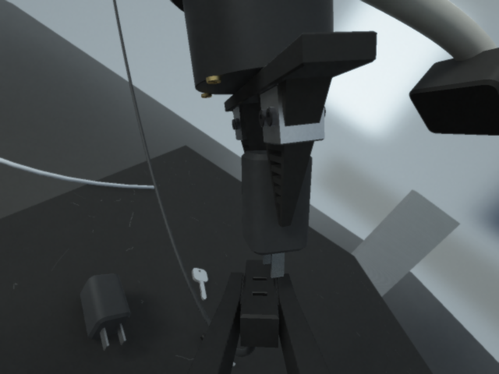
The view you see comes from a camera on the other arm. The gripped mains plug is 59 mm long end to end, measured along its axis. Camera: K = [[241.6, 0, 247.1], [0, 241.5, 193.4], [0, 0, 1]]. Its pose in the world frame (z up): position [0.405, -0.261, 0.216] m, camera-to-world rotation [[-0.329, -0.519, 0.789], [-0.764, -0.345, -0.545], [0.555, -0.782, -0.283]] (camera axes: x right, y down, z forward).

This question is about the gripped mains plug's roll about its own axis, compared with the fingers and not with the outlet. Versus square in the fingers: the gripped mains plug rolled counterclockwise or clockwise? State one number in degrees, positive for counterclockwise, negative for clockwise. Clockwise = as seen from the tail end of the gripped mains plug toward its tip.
0
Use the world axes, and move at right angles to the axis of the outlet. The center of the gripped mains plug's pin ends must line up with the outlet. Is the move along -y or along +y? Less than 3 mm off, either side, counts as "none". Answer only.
+y
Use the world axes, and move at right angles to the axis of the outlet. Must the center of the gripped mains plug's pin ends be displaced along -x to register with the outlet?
No
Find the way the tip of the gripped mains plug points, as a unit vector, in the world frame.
[-0.32, -0.47, -0.82]
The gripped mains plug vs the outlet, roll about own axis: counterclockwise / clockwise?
Counterclockwise
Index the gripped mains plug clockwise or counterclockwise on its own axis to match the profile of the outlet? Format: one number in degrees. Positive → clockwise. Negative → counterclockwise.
+16
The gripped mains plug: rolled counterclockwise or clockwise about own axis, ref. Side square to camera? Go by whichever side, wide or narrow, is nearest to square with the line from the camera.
Counterclockwise
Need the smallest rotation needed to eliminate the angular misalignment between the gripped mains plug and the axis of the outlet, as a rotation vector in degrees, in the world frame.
[0, 0, 0]
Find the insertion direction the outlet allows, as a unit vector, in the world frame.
[-0.32, -0.47, -0.82]
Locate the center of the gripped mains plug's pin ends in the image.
[272, 270]
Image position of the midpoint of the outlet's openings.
[259, 285]
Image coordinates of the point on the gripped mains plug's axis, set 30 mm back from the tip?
[273, 213]
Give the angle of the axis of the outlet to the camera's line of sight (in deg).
55°
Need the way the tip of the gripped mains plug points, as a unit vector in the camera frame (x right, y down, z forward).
[0.01, 0.97, 0.24]
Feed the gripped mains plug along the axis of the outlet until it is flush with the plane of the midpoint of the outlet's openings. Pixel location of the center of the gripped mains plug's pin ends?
[272, 286]
